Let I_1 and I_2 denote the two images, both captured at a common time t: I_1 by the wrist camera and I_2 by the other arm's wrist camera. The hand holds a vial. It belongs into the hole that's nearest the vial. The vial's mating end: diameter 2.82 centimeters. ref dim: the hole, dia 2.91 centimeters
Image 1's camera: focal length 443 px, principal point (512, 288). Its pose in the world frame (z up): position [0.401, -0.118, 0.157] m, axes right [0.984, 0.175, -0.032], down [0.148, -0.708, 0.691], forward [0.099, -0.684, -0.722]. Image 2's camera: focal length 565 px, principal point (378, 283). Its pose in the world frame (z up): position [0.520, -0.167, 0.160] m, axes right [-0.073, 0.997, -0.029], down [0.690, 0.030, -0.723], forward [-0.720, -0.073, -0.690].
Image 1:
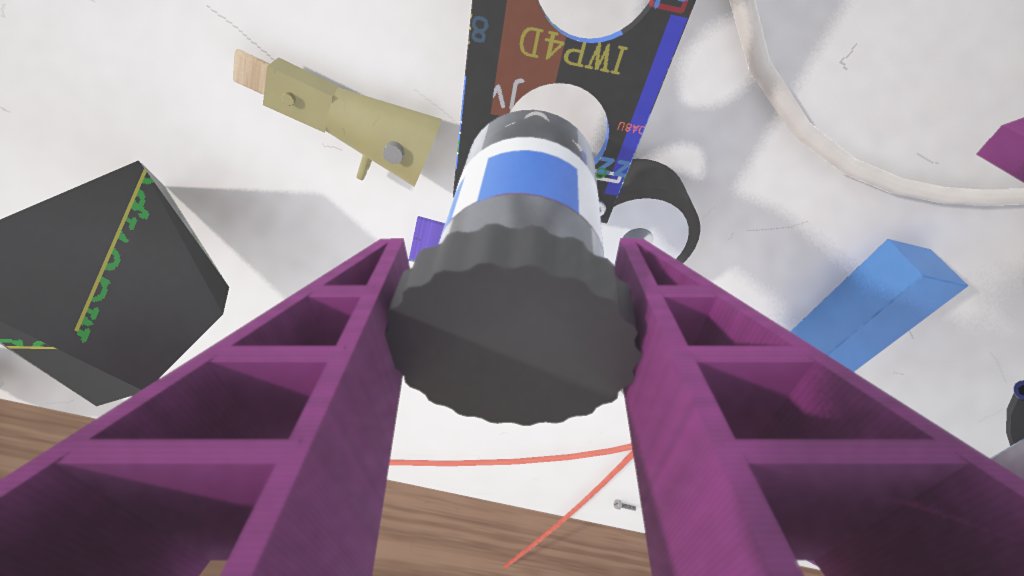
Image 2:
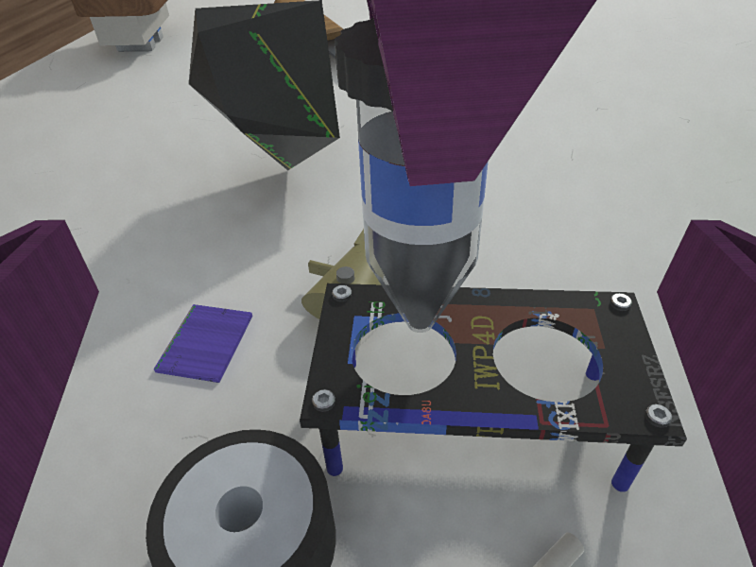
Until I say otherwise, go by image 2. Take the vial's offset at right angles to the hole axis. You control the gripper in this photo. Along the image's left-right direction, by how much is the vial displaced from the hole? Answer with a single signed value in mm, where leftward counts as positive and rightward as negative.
-4.4 mm

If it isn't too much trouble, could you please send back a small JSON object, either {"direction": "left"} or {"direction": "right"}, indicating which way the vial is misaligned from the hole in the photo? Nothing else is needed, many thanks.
{"direction": "right"}

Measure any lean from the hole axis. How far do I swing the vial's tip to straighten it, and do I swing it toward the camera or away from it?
3°, away from the camera

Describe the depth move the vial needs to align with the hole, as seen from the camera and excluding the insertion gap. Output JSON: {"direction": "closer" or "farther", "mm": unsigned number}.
{"direction": "closer", "mm": 6.6}

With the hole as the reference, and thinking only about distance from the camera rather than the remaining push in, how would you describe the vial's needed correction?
Closer to the camera

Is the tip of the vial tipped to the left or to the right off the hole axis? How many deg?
0°
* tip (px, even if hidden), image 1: (535, 124)
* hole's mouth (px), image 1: (555, 137)
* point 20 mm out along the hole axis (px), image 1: (559, 174)
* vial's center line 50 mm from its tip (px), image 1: (522, 241)
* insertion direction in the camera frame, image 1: [0.03, -0.69, 0.72]
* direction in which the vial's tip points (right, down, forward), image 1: [0.09, -0.69, 0.72]
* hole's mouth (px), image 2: (403, 351)
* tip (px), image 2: (419, 323)
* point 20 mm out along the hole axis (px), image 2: (403, 300)
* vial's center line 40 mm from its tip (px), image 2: (422, 201)
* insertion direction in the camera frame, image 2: [0.03, 0.72, 0.69]
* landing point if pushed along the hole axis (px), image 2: (419, 333)
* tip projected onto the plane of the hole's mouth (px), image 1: (535, 118)
